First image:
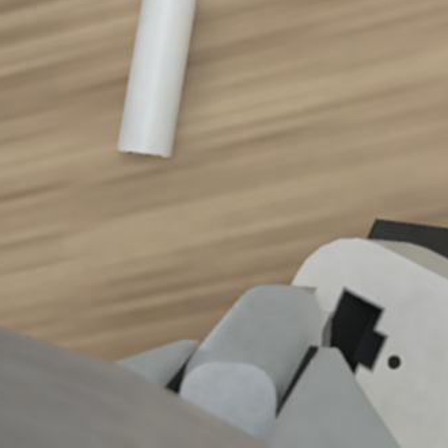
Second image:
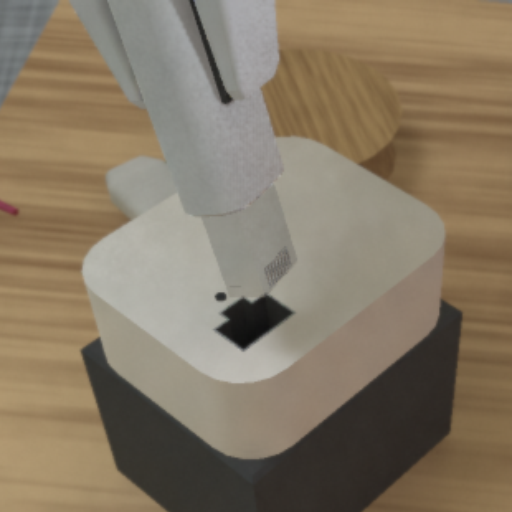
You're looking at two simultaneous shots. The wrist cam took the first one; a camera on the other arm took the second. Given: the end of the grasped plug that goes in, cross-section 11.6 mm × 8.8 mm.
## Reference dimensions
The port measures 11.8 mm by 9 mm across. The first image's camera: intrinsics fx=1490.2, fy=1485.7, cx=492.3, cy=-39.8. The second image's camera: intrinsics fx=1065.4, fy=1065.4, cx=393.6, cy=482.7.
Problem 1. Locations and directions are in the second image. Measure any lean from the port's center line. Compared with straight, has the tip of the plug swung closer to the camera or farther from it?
closer
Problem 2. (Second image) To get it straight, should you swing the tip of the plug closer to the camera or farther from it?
farther
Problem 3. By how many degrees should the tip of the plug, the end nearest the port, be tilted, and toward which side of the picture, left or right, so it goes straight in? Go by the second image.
11° to the left
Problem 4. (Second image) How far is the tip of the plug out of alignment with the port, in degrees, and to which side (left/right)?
11 degrees, right
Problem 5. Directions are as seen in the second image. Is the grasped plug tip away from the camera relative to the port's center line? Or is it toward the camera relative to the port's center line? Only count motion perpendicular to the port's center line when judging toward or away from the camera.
Toward
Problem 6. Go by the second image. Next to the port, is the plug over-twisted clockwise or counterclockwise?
counterclockwise
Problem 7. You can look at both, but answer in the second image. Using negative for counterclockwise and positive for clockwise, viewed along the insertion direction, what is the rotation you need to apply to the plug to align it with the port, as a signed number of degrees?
+20°
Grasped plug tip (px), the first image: [292, 326]
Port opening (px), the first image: [347, 336]
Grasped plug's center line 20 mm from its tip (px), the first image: [271, 360]
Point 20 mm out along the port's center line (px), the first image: [287, 339]
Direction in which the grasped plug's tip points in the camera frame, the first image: [0.00, 0.03, 1.00]
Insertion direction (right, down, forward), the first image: [0.32, 0.21, 0.93]
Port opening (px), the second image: [254, 321]
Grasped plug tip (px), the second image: [264, 279]
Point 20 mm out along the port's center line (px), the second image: [244, 229]
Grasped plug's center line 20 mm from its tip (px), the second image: [225, 160]
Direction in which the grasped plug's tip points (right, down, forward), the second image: [0.22, 0.78, 0.59]
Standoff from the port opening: 11.8 mm
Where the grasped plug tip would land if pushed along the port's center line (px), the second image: [269, 332]
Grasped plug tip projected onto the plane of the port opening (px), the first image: [327, 325]
